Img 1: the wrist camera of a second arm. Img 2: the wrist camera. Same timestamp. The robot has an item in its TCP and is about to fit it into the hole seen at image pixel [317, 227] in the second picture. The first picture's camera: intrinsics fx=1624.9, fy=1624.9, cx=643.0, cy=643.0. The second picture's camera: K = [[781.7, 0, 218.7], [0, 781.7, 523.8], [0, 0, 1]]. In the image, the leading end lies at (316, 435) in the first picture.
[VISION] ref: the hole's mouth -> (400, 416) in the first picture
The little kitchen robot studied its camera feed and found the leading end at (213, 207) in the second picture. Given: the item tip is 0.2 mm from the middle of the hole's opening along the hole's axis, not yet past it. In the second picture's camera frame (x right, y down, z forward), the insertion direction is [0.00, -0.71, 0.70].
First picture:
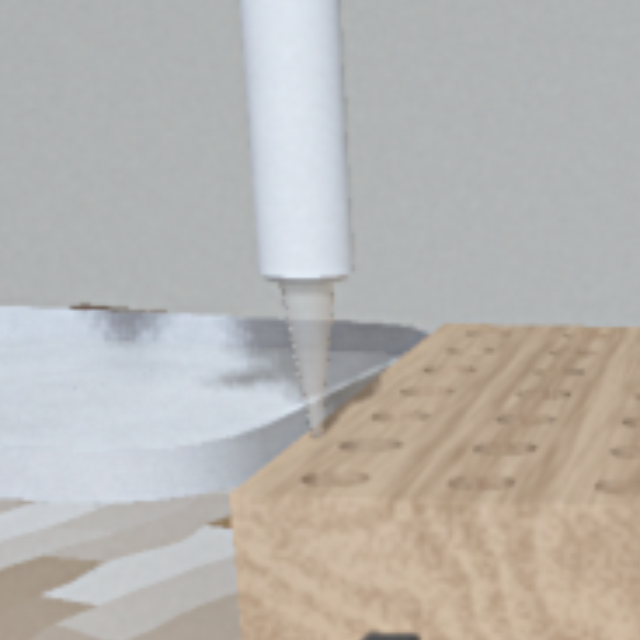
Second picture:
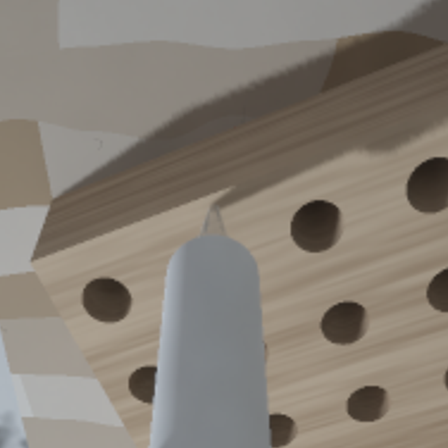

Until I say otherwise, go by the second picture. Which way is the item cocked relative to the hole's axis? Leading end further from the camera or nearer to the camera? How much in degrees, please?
0°
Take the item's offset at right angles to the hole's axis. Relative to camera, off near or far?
Near
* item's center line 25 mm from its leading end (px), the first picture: (306, 276)
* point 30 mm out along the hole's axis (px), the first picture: (392, 233)
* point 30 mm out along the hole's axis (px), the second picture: (334, 313)
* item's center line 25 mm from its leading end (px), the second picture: (212, 277)
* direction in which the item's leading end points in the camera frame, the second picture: [0.00, -0.72, 0.70]
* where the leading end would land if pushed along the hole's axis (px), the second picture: (213, 207)
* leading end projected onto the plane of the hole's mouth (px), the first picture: (316, 436)
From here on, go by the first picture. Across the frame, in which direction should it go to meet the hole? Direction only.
right
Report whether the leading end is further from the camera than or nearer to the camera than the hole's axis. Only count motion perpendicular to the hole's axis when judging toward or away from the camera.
nearer
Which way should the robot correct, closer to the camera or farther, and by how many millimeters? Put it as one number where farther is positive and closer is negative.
+13 mm
